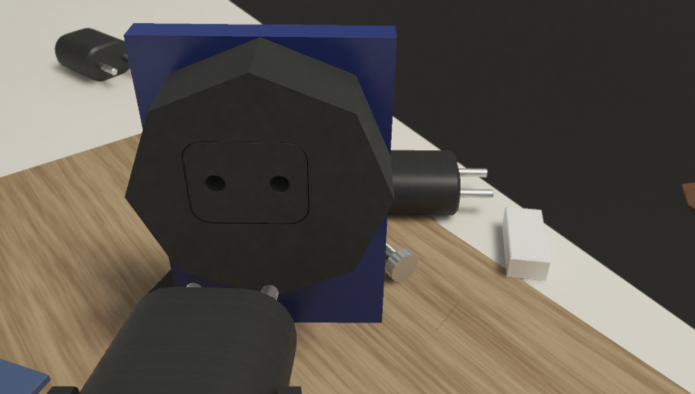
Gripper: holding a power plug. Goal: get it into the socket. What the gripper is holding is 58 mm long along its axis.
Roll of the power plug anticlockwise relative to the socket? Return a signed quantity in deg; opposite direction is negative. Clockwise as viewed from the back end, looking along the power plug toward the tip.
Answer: +1

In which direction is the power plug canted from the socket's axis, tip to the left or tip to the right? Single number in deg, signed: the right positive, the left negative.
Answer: +5

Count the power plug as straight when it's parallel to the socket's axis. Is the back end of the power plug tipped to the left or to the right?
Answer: left

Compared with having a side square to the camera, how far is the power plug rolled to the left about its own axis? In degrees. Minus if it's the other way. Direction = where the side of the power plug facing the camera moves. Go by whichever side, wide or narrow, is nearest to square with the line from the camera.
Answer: +23

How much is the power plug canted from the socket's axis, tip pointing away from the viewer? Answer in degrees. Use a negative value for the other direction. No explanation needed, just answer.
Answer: +10

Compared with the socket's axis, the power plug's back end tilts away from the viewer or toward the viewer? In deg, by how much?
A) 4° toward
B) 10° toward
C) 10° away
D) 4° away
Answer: B

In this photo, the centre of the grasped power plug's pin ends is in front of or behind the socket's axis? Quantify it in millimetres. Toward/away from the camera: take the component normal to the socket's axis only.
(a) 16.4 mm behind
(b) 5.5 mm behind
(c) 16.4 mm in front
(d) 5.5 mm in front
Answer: b

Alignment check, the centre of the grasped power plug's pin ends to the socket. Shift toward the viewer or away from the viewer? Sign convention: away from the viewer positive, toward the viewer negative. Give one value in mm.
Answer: -5.5
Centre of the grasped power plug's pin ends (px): (232, 290)
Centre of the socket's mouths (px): (247, 184)
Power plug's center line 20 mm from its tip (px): (212, 338)
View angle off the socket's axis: 35°
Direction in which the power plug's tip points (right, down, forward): [0.04, -0.40, 0.92]
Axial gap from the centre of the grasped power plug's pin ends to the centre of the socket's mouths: 38.6 mm
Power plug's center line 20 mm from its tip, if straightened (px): (218, 352)
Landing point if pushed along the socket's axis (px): (252, 201)
